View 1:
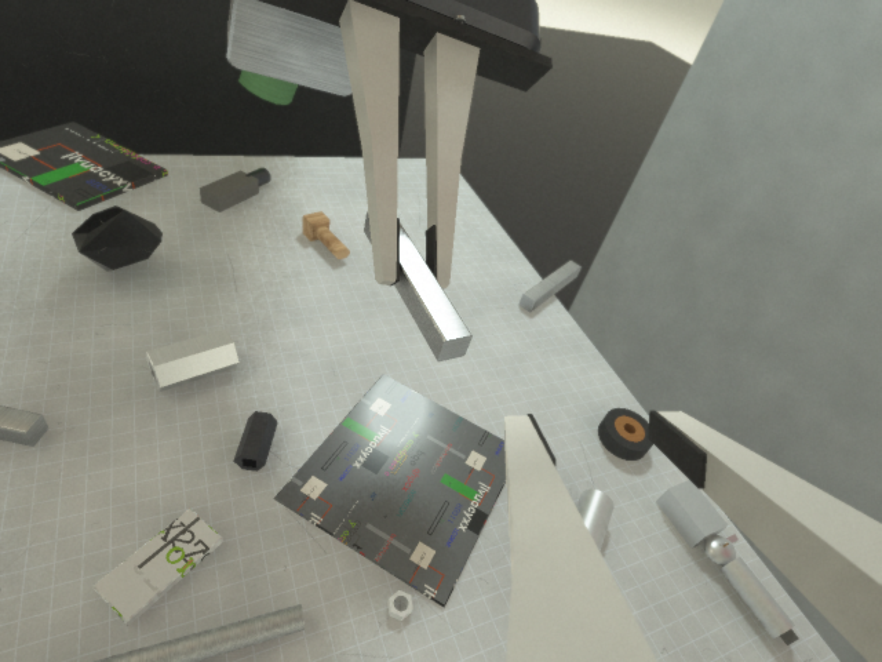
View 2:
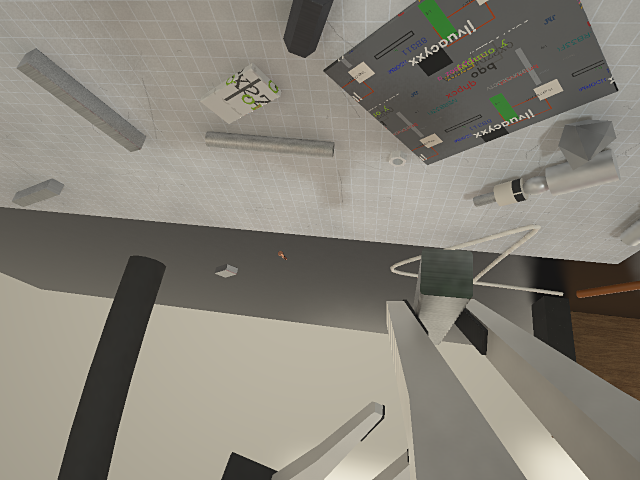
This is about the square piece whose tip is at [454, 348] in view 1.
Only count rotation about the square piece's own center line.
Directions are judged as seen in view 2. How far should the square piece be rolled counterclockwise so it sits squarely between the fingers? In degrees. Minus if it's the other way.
+10

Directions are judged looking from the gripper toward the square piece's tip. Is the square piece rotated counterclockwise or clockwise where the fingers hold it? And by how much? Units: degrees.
clockwise, 10°

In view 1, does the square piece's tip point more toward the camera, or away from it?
toward
